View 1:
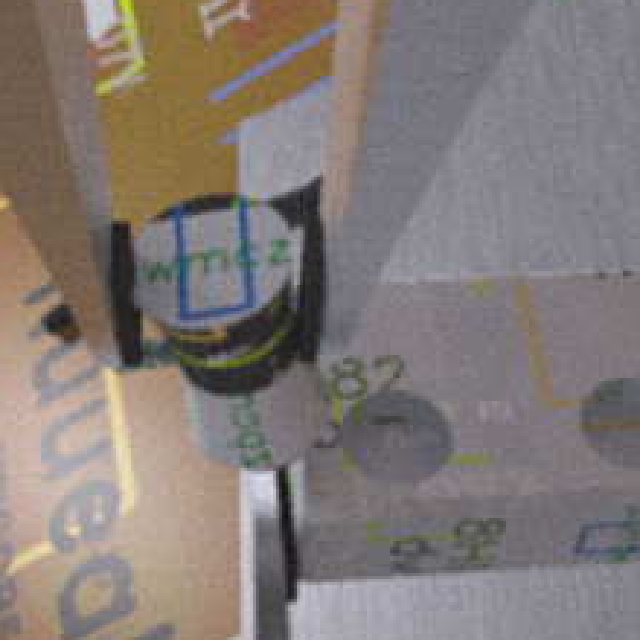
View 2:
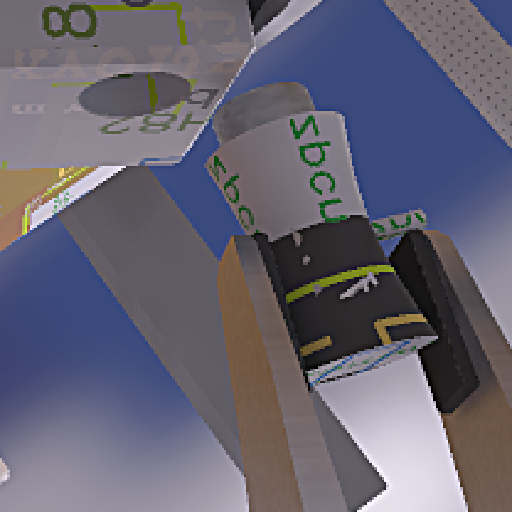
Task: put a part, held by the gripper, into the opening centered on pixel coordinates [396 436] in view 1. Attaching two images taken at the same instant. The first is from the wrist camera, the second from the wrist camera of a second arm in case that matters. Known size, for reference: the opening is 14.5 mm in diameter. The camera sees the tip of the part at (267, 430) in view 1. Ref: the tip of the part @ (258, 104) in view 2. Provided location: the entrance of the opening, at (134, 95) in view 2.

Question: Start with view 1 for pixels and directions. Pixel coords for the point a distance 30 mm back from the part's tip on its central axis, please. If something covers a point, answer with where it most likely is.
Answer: (217, 284)

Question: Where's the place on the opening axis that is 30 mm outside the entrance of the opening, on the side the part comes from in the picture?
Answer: (420, 280)

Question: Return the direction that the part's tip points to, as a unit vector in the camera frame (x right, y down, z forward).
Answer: [0.14, 0.55, 0.82]

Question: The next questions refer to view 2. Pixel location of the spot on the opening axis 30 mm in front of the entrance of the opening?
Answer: (164, 329)

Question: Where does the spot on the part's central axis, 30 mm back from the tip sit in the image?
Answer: (347, 327)

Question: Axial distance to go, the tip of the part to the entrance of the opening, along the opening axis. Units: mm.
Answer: 1 mm

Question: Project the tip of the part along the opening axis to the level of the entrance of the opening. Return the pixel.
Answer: (256, 94)

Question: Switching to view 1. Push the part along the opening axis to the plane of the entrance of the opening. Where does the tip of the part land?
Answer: (266, 436)

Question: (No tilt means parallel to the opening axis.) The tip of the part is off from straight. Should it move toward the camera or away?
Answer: toward

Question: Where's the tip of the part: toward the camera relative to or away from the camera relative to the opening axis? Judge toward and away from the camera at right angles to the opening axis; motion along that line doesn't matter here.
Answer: Toward

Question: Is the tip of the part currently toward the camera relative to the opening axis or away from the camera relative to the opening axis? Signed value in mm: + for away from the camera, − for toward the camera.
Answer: -2

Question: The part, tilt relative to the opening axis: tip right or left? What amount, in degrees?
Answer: Right, 11°

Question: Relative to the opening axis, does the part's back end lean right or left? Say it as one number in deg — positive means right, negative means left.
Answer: -11
